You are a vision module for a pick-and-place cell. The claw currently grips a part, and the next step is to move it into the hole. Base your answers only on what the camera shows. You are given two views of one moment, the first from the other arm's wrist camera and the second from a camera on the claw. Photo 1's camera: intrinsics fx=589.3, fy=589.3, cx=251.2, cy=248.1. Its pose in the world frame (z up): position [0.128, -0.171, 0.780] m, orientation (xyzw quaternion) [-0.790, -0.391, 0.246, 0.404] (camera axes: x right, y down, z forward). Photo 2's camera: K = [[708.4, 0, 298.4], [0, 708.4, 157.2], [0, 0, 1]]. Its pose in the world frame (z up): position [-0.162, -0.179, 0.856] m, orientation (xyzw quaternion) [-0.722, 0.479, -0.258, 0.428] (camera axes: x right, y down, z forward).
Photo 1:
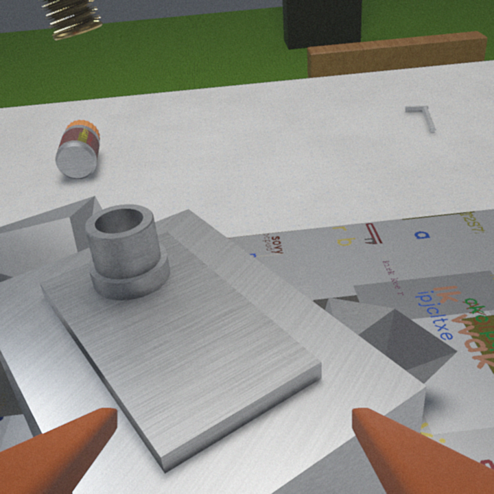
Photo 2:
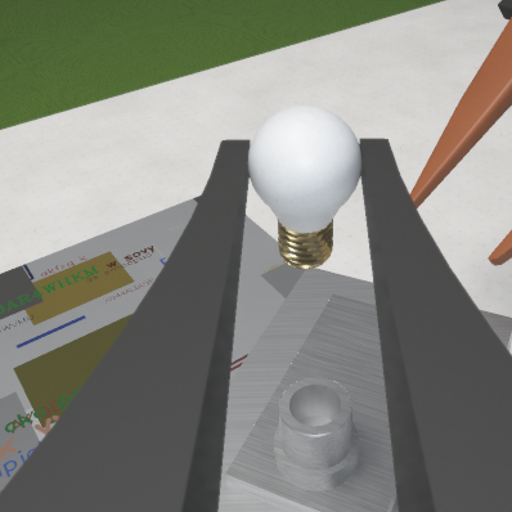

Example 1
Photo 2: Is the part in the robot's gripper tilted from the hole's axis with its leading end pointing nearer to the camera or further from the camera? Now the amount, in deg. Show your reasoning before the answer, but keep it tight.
Leading end at (305, 249)
30 mm back along its center line: (304, 162)
If it were straight, that would be at (301, 146)
The difference has a component of 13.3 px nearer to the camera
At about 2.15 px/mm, that's 13.3 / 2.15 = 6.2 mm
Its rear end leans asin(6.2 / 30) = 12° that way, so its leading end points further from the camera
Answer: 12° further
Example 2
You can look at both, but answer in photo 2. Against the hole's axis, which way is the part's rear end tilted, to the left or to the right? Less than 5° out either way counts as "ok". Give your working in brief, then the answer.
Leading end at (305, 249)
30 mm back along its center line: (304, 162)
If it were straight, that would be at (301, 146)
The difference has a component of 2.8 px to the right
At about 4.34 px/mm, that's 2.8 / 4.34 = 0.6 mm
Its rear end leans asin(0.6 / 30) = 1° that way, so its leading end points to the left
Answer: ok
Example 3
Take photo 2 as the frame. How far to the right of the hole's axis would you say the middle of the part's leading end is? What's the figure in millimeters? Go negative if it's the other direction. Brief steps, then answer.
Leading end at (305, 249), hole at (315, 404)
Gap along the axis ≈ 57.4 mm
Pushed straight in, it lands at (311, 404)
Its miss has a component of 3.3 px to the left
Scale that way ≈ 3.38 px/mm
Offset = 3.3 / 3.38 = 1.0 mm
Answer: -1.0
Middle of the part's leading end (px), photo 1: (78, 32)
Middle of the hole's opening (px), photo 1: (119, 220)
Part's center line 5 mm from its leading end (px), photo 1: (71, 12)
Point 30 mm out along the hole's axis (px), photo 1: (98, 131)
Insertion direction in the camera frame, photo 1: [0.07, 0.83, 0.55]
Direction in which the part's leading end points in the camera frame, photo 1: [0.26, 0.85, 0.46]
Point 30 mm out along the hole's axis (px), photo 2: (312, 329)
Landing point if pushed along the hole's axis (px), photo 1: (121, 219)
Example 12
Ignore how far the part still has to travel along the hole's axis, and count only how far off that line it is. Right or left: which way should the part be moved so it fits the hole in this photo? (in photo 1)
left
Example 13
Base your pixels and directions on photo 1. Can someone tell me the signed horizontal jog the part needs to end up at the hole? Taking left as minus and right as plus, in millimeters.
-0.7 mm
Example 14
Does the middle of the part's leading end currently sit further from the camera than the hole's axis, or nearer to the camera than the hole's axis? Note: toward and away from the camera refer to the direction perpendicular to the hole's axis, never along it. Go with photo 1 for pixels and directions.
Further
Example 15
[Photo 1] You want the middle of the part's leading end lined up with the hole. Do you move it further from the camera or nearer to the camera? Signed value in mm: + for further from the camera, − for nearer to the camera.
-0.6
